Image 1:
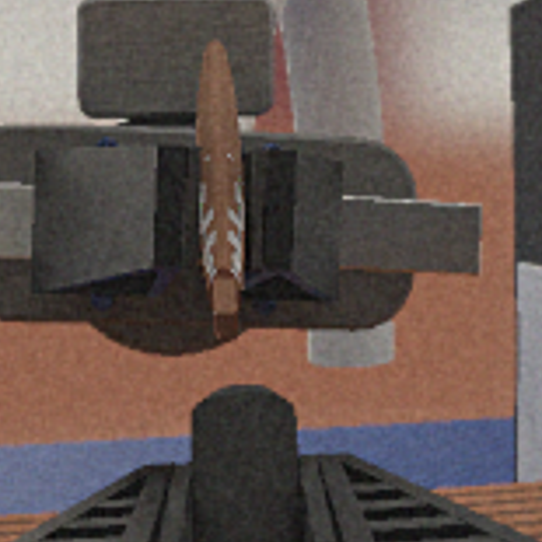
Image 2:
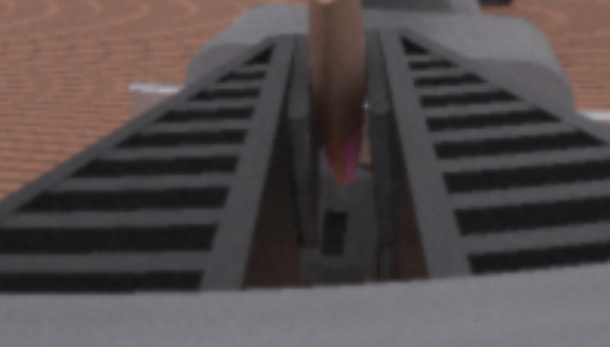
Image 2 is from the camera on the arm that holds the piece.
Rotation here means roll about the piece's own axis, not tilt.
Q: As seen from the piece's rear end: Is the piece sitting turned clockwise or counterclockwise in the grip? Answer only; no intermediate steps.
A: Clockwise
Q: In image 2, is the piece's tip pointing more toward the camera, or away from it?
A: Away
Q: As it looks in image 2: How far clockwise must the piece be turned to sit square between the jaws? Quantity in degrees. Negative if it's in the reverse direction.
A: -7
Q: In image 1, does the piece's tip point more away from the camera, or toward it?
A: Toward
